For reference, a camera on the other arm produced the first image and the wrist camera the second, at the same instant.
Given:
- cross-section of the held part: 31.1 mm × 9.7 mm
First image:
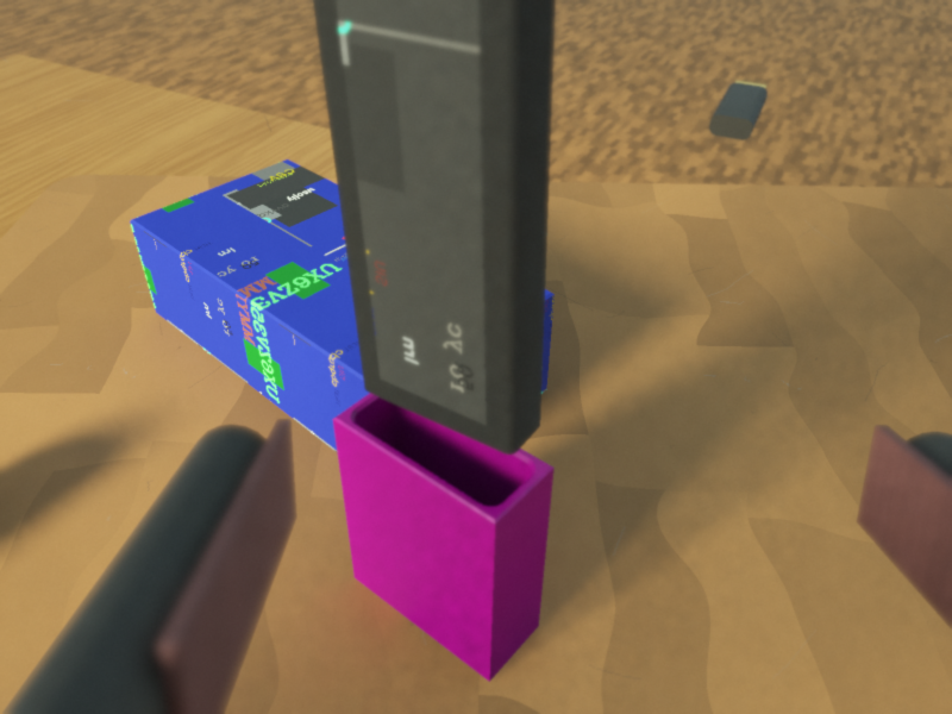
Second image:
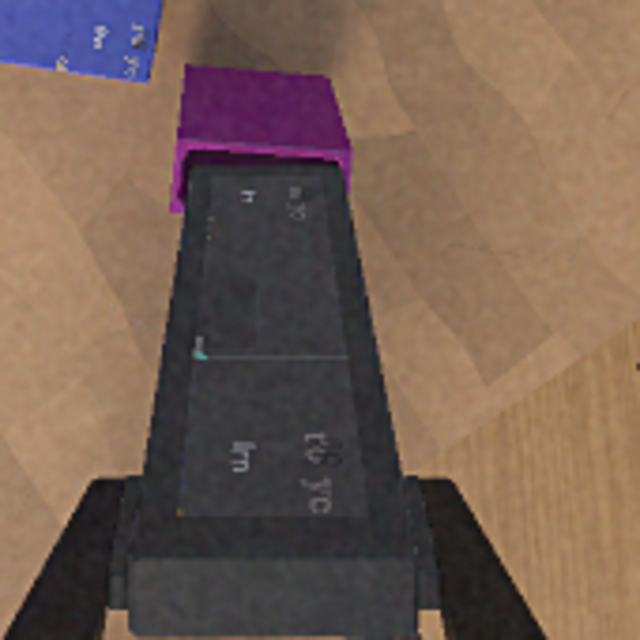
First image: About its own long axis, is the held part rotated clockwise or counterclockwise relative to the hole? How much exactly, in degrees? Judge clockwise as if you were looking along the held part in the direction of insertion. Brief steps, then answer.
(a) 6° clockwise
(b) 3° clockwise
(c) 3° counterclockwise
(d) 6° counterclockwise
Across its tip, its midline runs from (382, 378) to (524, 440)
Matched to the hole, that would run from (387, 374) to (519, 445)
So it's rolled about 6° counterclockwise
Answer: d
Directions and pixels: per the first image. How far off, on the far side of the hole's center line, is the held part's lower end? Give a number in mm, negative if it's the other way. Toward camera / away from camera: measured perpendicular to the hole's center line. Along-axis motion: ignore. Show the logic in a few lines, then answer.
The first image: tip at (449, 408), hole at (440, 441)
The second image: tip at (267, 188), hole at (261, 183)
Let g be the gap along the axis, d the offset away from the first image's camera, and s the offset to the right in the first image
s ≈ 1.8 mm
In the first image it looks 5.5 mm out along the axis: 0.71 g + 0.7 d - 0.01 s = 5.5
In the second image it looks 1.1 mm out along the axis: 0.42 g - 0.77 d - 0.48 s = 1.1
Solving: g = 6.7 mm, d = 1.1 mm
Answer: 1.1
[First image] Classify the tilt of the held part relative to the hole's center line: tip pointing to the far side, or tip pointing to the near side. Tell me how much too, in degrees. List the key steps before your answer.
Tip at (449, 408)
50 mm back along its center line: (434, 124)
If it were straight, that would be at (445, 127)
The difference has a component of 3.9 px to the far side
At about 3.08 px/mm, that's 3.9 / 3.08 = 1.3 mm
Its rear end leans asin(1.3 / 50) = 1° that way, so its tip points to the near side
Answer: Near side, 1°
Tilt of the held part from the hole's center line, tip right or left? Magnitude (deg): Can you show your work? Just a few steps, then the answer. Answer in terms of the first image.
Tip at (449, 408)
50 mm back along its center line: (434, 124)
If it were straight, that would be at (445, 127)
The difference has a component of 10.6 px left
At about 7.55 px/mm, that's 10.6 / 7.55 = 1.4 mm
Its rear end leans asin(1.4 / 50) = 2° that way, so its tip points right
Answer: Right, 2°
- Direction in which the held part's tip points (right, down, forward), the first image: [0.02, 0.79, 0.61]
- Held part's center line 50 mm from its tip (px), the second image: (269, 338)
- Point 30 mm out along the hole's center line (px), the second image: (268, 258)
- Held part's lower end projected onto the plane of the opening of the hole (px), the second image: (265, 174)
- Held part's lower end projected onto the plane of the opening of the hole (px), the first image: (450, 436)
